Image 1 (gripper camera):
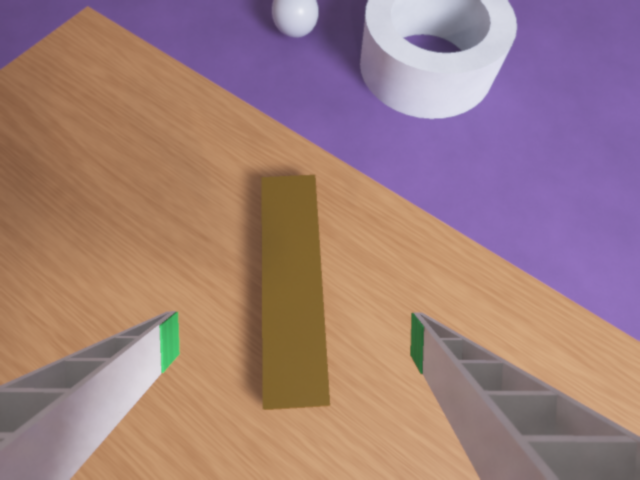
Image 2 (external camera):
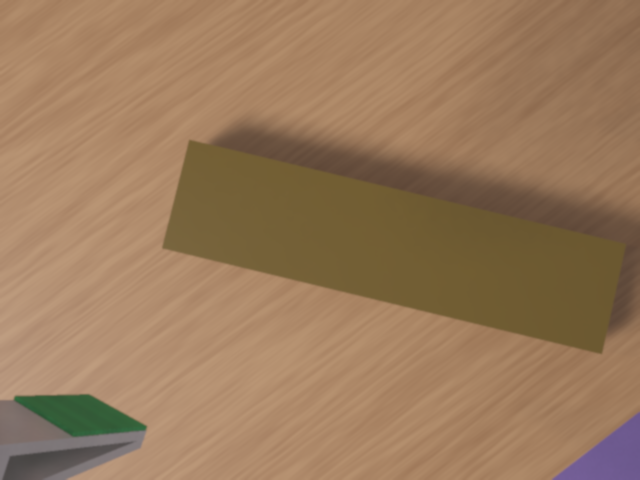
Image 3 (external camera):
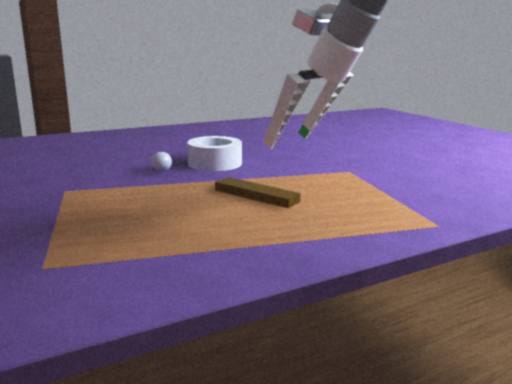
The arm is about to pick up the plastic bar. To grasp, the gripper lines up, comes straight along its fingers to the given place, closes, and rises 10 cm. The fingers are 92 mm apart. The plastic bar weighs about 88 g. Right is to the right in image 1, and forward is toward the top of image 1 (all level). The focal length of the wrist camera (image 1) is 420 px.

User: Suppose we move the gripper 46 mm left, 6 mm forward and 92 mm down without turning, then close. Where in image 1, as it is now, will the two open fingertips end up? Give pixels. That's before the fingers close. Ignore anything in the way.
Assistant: [151, 353] and [303, 354]

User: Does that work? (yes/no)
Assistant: no

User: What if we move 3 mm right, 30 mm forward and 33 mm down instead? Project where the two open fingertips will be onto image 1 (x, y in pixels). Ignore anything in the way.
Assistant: [213, 285] and [398, 286]

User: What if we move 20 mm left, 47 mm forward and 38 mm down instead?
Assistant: [176, 257] and [350, 258]
